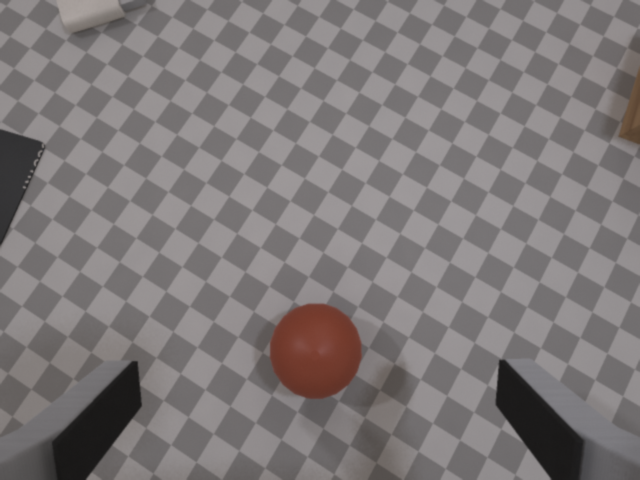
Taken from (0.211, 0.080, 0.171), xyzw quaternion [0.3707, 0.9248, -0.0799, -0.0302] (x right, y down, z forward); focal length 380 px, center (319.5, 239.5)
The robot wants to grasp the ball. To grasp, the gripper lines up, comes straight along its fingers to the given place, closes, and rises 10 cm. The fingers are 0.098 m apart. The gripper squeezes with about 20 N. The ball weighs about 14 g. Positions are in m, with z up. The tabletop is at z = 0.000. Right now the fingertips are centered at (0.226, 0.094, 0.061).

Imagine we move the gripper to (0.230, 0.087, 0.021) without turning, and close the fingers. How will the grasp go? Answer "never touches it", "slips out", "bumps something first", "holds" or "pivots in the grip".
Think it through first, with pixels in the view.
Open fingertips: (170, 356) and (428, 355)
Their height above the table: 0.021 m
Way in: clear.
The fingers overlap it by 0.014 m from their tips.
Width at the pads: 0.034 m
Once gripped, the pads press on it about 10° from head-on.
Weight: about 14 g
Center of mass: (315, 349)
The pads can hold that.
Answer: holds

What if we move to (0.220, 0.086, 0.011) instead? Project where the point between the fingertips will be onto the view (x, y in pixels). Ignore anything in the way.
(317, 332)

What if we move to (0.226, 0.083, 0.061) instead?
(291, 353)

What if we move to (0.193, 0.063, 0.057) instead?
(327, 224)

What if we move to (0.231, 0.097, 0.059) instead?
(313, 402)

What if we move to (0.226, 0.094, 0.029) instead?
(319, 364)

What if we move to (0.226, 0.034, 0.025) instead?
(212, 246)
